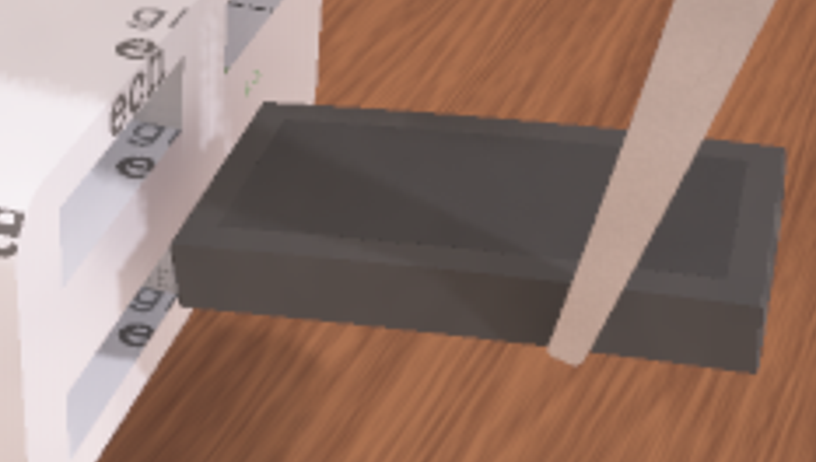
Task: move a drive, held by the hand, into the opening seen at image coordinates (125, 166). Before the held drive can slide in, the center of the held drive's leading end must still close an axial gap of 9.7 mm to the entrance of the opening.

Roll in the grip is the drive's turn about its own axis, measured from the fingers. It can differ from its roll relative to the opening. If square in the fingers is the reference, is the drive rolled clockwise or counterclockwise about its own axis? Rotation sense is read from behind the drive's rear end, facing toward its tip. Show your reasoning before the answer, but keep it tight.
Across its tip, its midline runs from (217, 168) to (226, 228)
Square in the fingers, that would run from (216, 170) to (228, 226)
So it's rolled about 7° clockwise
=> Clockwise
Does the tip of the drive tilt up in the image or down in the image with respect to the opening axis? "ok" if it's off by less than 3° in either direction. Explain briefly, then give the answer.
Tip at (222, 198)
50 mm back along its center line: (583, 231)
If it were straight, that would be at (577, 287)
The difference has a component of 55.2 px up in the image
At about 7.56 px/mm, that's 55.2 / 7.56 = 7.3 mm
Its rear end leans asin(7.3 / 50) = 8° that way, so its tip points down in the image
=> Down
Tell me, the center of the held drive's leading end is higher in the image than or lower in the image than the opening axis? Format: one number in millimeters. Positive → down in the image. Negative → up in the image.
+1.5
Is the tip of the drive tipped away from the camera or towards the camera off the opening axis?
Away
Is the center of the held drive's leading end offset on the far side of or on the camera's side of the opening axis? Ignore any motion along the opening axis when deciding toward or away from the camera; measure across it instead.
Far side
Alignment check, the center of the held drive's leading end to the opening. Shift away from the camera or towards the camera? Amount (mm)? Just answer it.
14.5 mm towards
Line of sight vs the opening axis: 71°
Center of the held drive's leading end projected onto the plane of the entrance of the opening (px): (156, 183)
